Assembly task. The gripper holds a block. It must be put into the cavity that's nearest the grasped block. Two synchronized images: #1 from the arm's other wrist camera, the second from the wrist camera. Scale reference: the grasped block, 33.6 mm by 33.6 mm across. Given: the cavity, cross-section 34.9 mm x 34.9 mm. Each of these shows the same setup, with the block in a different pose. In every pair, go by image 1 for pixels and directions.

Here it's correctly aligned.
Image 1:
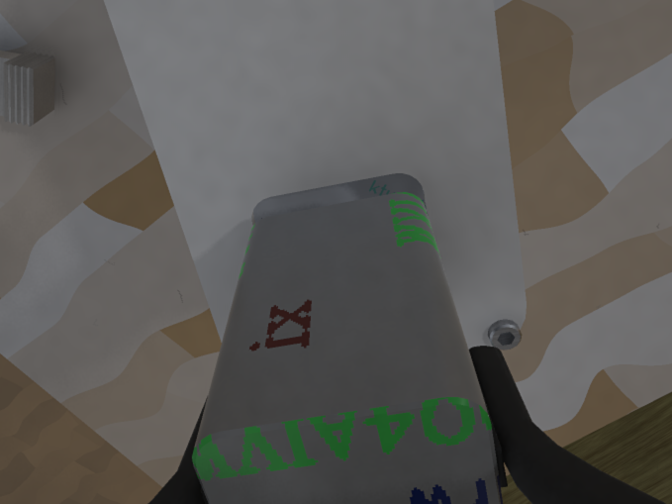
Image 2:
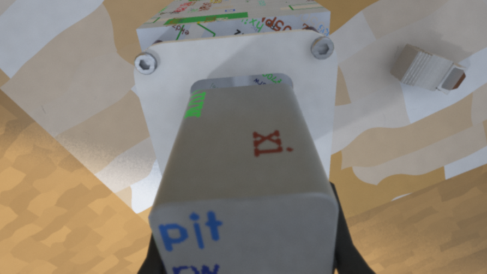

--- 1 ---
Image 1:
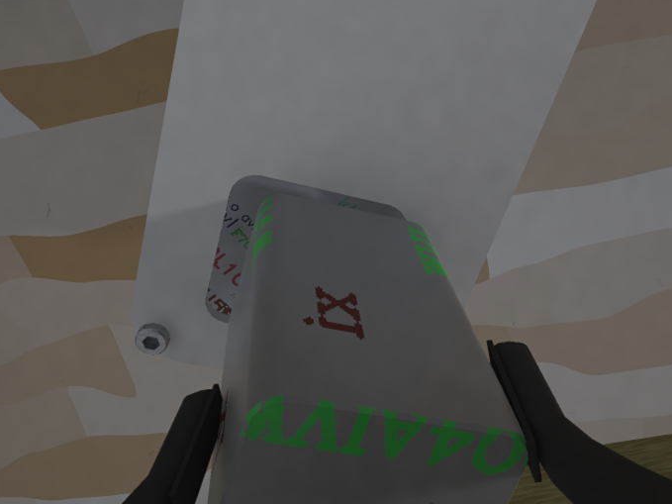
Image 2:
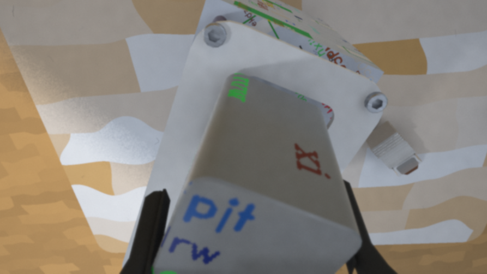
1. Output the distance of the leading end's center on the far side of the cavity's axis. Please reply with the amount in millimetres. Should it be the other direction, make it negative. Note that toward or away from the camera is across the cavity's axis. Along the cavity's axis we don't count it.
1.9
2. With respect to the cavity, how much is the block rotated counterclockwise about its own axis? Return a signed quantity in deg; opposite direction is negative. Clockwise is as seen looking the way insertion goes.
-1
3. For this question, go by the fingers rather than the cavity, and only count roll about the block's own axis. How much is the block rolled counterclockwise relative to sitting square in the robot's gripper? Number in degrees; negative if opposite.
-28
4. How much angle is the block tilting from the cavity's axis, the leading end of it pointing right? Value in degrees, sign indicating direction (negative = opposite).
-3
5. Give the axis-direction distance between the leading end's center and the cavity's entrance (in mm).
2.6 mm

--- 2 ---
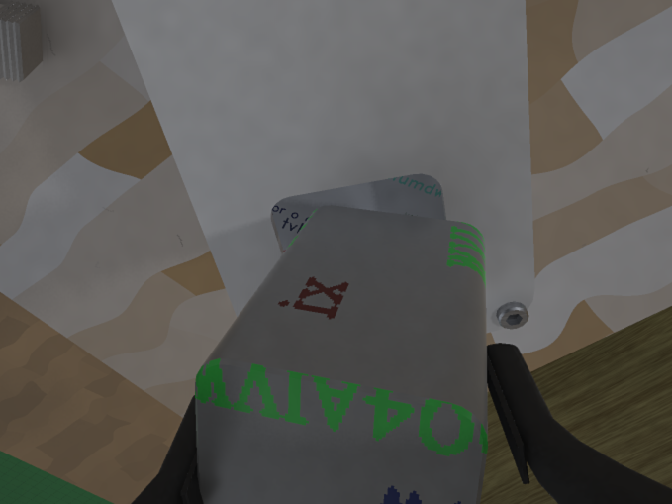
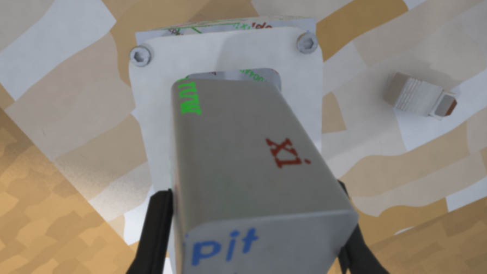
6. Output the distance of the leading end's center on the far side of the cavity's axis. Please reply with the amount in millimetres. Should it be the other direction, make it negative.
1.5
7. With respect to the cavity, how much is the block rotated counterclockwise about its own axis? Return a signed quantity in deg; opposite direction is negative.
-12
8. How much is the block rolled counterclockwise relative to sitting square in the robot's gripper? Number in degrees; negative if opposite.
-14
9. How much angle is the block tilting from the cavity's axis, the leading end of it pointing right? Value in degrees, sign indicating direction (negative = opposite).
13
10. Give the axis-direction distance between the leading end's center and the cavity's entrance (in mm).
10.6 mm

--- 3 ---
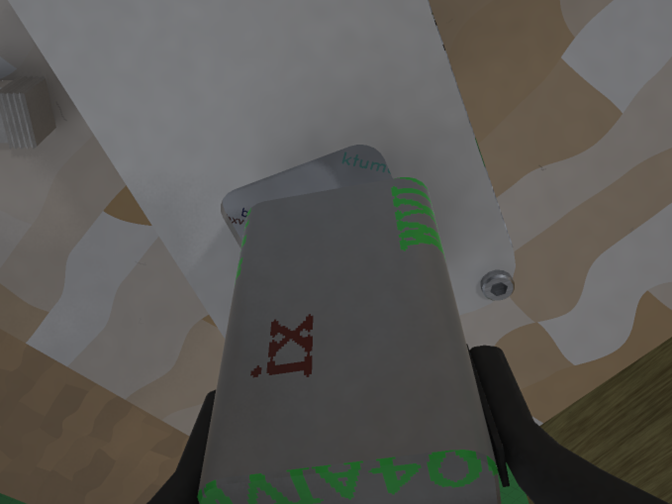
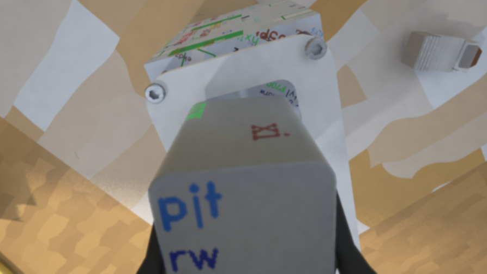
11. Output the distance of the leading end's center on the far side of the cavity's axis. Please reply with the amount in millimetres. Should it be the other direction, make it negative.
-1.1
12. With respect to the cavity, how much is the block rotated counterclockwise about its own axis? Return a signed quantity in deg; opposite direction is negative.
-11
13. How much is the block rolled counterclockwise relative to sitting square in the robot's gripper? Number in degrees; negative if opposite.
0
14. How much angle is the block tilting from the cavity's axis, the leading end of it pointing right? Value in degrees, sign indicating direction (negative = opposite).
0
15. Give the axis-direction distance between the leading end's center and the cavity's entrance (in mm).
8.3 mm
